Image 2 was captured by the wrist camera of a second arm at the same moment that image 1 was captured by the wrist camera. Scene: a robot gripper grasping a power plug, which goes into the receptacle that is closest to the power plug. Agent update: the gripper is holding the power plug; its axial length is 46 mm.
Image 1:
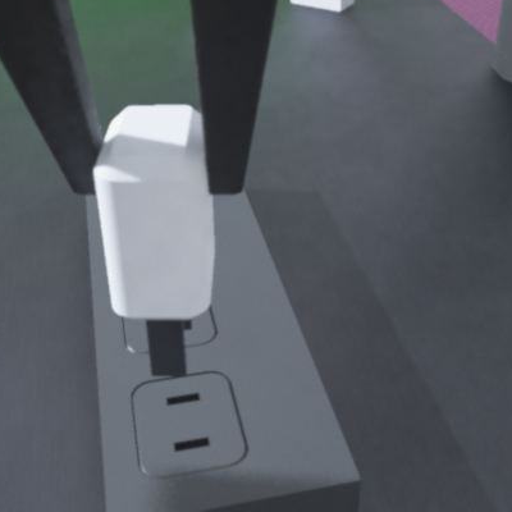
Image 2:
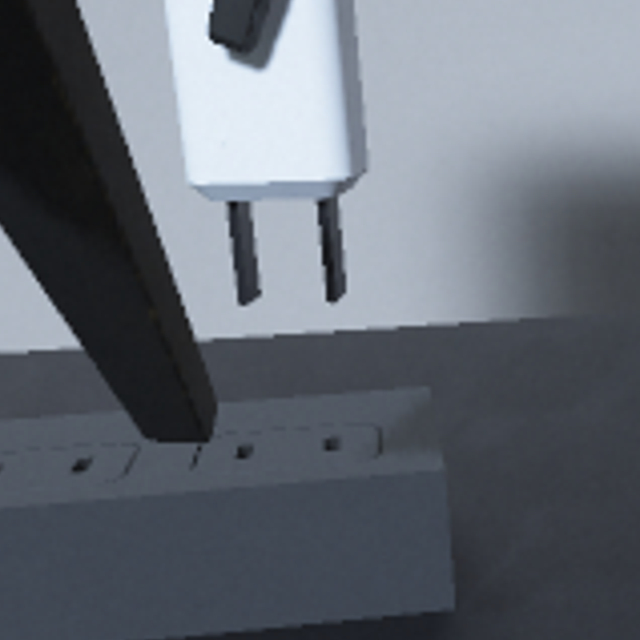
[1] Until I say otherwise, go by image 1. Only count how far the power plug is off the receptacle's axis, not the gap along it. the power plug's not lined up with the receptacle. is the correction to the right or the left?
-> to the right

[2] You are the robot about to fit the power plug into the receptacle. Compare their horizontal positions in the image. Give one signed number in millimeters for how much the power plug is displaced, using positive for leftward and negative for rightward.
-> +1.7 mm

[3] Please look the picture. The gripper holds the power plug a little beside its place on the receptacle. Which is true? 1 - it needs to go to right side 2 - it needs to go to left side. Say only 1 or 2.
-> 1

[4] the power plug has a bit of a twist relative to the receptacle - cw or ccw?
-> cw

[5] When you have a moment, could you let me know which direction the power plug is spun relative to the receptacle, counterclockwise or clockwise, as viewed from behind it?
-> Clockwise

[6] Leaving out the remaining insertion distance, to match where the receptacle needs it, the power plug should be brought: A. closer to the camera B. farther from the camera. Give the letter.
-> B

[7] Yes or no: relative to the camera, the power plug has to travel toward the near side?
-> No
